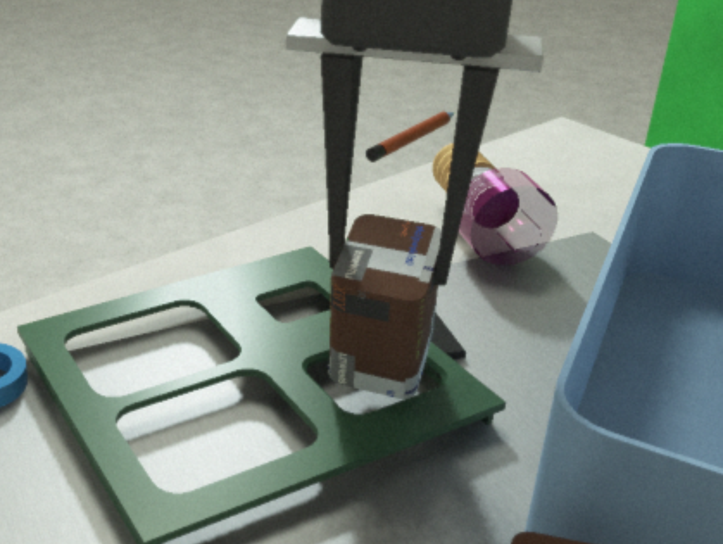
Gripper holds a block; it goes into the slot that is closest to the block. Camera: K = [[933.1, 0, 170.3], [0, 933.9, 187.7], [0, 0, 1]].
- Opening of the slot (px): (373, 370)
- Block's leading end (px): (382, 351)
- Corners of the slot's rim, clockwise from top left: (299, 362), (393, 331), (450, 379), (352, 414)
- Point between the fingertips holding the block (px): (387, 274)
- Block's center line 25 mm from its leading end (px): (384, 309)
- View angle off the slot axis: 53°
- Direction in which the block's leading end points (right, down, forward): [0.08, 0.81, 0.58]
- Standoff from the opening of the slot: 8.7 mm
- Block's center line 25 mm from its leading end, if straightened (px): (387, 304)
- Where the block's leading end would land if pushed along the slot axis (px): (380, 367)
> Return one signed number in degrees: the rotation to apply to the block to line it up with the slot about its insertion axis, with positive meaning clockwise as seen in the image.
40
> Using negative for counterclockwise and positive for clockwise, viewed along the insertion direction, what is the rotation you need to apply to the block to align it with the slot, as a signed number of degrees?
+40°
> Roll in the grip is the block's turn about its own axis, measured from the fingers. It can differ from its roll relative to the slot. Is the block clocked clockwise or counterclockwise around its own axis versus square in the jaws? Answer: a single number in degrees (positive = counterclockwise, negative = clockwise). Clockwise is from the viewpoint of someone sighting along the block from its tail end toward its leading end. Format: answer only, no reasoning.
-5
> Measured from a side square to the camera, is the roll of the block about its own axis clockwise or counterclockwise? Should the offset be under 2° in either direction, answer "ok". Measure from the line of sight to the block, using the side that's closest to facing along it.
Clockwise
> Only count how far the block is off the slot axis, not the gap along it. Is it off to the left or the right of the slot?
right
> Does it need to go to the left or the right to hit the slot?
left
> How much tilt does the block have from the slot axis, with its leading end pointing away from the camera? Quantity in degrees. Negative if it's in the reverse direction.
10
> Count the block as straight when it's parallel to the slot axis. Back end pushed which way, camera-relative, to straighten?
Away from the camera.
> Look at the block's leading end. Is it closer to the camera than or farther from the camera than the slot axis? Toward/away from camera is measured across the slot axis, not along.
Farther
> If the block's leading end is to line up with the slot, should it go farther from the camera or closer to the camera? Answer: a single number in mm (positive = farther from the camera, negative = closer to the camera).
-3.2
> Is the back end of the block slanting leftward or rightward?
It slants leftward.
